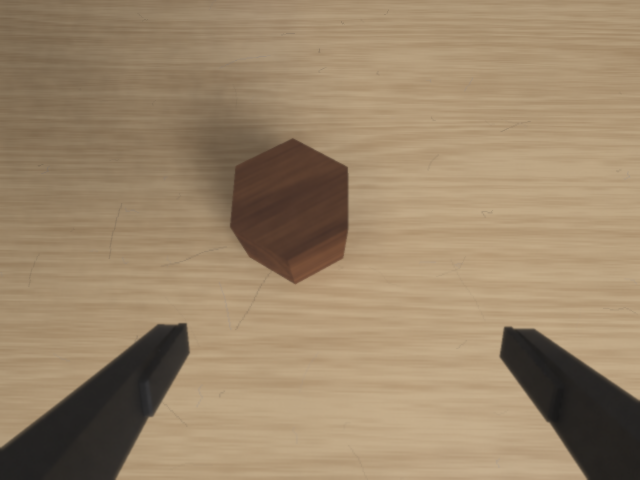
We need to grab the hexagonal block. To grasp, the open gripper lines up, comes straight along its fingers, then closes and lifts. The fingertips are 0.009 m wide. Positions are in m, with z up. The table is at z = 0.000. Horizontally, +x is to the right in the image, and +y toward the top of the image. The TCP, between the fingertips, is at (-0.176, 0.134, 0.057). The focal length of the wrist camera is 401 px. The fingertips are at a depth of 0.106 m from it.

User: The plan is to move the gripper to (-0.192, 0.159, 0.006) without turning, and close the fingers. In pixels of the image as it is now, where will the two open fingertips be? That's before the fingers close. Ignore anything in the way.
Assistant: (193, 284) and (397, 287)

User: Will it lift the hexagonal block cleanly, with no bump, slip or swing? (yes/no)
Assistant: no

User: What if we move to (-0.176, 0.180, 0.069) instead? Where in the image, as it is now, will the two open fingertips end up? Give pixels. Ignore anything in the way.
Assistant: (191, 157) and (496, 160)

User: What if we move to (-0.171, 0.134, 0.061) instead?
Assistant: (201, 336) and (527, 340)

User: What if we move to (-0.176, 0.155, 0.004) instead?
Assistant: (235, 294) and (438, 297)

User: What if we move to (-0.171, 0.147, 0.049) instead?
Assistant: (215, 294) and (498, 297)
